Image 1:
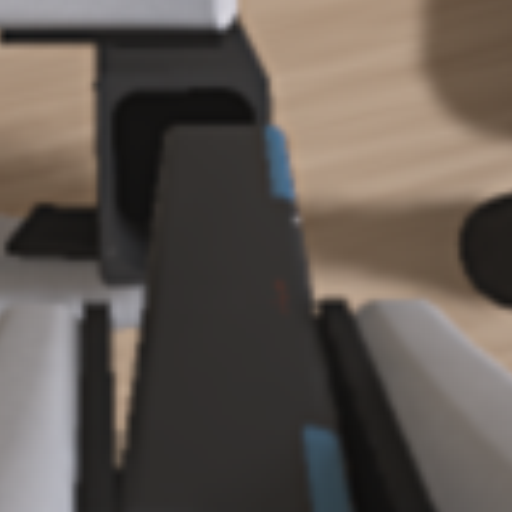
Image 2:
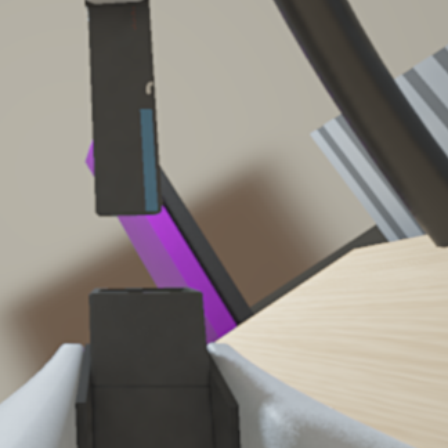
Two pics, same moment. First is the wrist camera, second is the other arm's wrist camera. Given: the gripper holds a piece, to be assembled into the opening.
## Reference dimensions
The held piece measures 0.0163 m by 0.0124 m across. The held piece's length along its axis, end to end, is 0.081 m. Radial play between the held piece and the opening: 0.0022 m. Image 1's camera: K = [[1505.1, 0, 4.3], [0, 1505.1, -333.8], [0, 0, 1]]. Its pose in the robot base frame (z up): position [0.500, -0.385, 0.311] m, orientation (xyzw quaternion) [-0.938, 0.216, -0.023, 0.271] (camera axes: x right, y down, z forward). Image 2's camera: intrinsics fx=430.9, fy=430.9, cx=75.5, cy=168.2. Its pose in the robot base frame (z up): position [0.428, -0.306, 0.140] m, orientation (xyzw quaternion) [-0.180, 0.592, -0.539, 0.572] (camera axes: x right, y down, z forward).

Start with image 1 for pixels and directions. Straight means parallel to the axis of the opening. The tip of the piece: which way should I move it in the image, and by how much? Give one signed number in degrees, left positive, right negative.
4.0°
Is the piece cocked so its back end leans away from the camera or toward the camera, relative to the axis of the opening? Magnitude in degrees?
toward, 0.9°
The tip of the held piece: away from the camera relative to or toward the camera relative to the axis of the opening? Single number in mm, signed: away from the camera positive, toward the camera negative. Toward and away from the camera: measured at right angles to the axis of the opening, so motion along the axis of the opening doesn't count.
-2
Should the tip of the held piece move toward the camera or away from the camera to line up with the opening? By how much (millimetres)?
away, 2 mm
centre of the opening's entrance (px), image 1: [185, 179]
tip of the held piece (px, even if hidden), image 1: [228, 204]
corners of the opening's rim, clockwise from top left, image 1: [109, 89], [255, 86], [263, 270], [116, 272]
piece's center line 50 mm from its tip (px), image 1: [233, 414]
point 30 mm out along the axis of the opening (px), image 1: [201, 268]
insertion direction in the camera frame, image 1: [0.07, 0.06, 1.00]
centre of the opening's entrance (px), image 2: [142, 289]
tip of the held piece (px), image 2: [128, 215]
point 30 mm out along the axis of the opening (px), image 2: [136, 165]
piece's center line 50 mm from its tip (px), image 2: [119, 29]
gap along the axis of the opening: 18 mm
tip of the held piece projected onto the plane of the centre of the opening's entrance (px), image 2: [131, 289]
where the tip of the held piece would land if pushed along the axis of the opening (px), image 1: [215, 157]
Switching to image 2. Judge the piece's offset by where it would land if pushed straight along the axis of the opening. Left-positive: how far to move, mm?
-3 mm
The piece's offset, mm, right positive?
-3 mm
